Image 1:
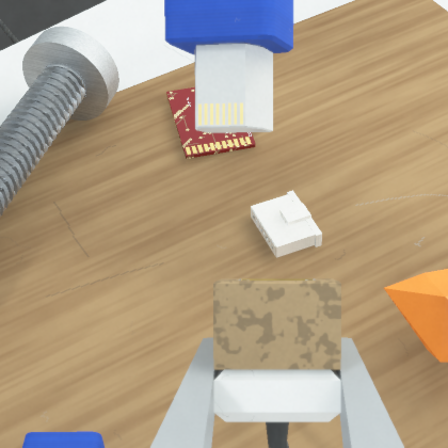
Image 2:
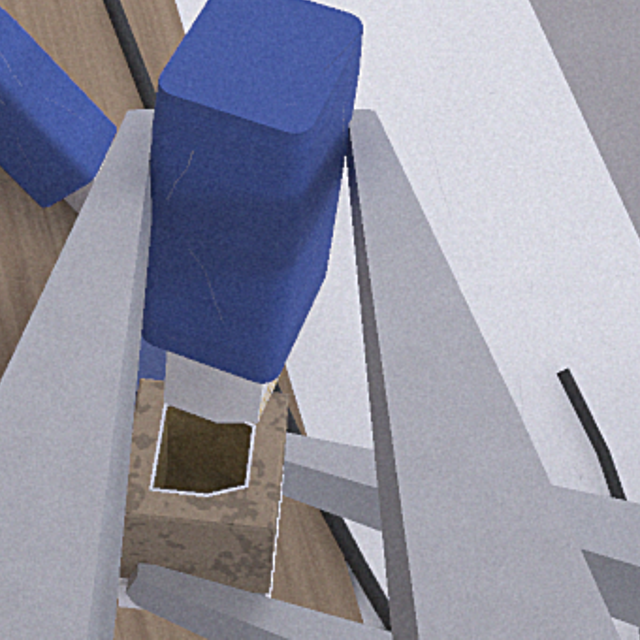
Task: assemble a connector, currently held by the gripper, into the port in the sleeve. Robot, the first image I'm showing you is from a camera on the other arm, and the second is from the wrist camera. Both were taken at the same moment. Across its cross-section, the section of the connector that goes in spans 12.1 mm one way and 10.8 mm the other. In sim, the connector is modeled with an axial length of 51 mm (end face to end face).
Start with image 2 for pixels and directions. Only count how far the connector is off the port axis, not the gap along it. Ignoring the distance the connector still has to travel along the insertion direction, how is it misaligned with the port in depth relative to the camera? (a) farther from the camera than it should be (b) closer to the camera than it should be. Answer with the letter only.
b
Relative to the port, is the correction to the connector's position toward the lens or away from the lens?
Away from the lens
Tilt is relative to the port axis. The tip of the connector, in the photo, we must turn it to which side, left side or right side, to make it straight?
right
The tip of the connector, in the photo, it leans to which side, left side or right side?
left
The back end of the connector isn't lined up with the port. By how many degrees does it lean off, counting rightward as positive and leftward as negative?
+3°
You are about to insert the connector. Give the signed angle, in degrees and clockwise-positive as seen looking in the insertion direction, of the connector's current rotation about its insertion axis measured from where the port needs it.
+15°
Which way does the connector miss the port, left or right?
right
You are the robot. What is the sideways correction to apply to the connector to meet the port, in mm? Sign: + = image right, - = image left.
-2.5 mm
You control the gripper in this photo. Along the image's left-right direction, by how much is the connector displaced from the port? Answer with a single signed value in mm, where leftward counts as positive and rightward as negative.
-2.5 mm
